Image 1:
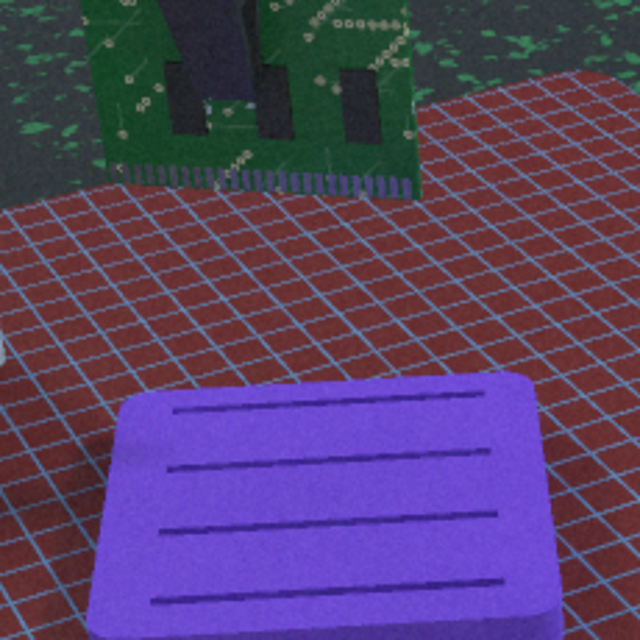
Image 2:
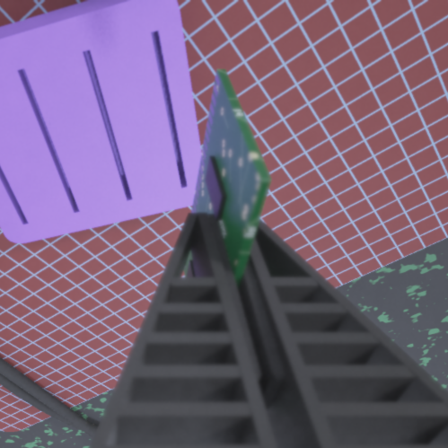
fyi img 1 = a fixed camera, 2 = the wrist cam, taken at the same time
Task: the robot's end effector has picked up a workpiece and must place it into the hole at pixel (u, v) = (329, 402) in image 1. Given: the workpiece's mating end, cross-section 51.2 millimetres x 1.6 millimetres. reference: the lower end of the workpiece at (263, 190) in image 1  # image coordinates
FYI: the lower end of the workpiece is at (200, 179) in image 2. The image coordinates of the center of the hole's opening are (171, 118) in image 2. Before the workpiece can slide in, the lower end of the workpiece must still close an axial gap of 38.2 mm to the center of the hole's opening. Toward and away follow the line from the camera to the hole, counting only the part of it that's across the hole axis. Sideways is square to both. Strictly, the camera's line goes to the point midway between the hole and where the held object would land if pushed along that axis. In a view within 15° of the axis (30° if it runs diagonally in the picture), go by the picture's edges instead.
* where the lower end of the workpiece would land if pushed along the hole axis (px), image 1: (282, 398)

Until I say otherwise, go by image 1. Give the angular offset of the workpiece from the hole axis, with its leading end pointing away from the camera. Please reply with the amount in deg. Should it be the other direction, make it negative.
1
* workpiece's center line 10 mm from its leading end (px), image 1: (256, 133)
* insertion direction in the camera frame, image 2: [-0.03, -0.70, 0.71]
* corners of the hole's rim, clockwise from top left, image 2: (151, 33), (158, 31), (187, 186), (181, 187)
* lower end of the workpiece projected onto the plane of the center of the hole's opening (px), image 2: (174, 92)

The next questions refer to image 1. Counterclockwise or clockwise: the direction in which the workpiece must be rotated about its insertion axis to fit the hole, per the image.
counterclockwise

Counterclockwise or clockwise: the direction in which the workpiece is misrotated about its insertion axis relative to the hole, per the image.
clockwise

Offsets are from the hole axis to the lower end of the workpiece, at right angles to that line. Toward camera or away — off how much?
2.6 mm away from the camera.

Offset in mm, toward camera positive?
-2.6 mm
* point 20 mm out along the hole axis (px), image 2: (182, 160)
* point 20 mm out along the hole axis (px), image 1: (320, 295)
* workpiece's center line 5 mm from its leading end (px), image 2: (204, 194)
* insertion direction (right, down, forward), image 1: [0.04, 0.86, 0.51]
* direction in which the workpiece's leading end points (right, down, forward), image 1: [0.07, 0.85, 0.53]

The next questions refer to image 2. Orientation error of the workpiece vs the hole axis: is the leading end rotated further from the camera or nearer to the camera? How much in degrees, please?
further, 1°
